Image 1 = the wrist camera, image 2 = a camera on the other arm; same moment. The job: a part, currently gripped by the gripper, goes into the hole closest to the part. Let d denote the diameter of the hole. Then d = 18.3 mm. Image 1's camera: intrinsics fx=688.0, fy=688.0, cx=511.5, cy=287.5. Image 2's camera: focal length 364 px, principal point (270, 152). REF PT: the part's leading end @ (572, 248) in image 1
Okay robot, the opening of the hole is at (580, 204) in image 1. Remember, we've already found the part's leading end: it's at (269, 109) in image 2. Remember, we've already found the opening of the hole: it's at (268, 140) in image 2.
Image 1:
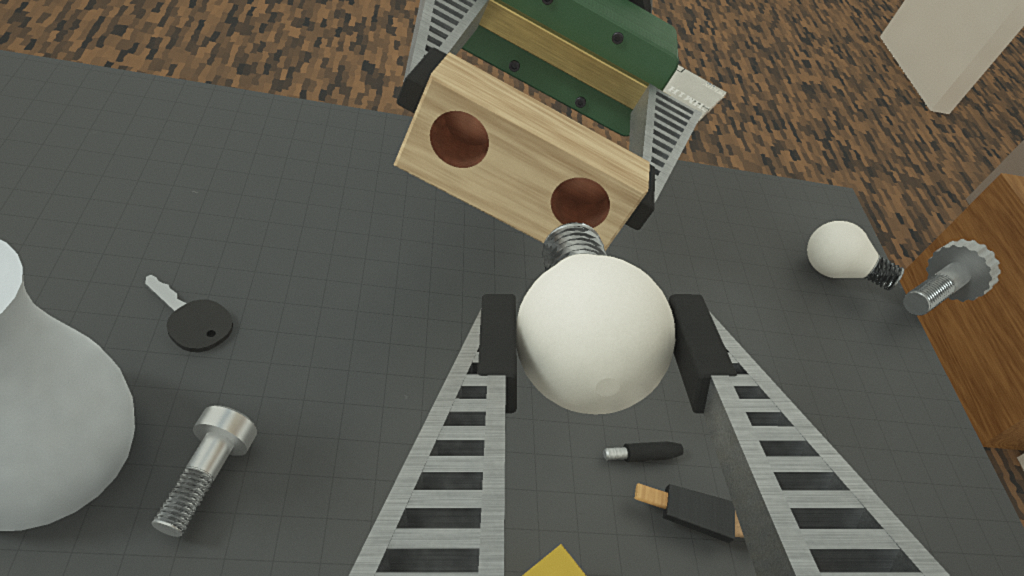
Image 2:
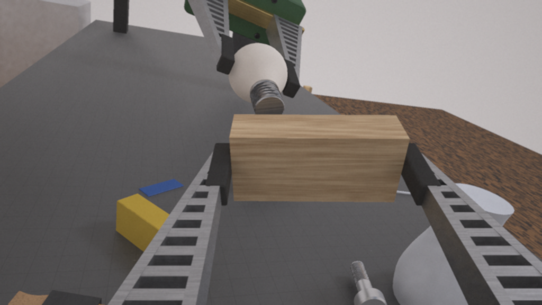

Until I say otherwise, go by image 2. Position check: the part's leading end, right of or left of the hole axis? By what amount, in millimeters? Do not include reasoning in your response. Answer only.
right, 0.2 mm

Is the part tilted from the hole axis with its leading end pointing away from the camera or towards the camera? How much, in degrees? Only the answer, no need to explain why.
away, 7.4°

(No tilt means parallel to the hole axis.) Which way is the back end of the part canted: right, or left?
It's canted left.

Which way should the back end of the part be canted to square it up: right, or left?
It should be canted right.

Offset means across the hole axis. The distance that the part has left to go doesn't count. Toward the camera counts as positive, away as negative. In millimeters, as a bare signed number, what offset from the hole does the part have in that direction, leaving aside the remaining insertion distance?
2.0

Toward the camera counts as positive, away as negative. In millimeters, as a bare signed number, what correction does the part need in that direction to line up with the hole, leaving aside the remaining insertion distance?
-2.0
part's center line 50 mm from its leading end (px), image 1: (602, 368)
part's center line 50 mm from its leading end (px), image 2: (254, 64)
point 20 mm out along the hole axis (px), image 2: (269, 119)
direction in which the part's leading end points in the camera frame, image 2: [0.19, 0.65, -0.74]
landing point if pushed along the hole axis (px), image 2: (269, 136)
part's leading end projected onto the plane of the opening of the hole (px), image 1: (582, 199)
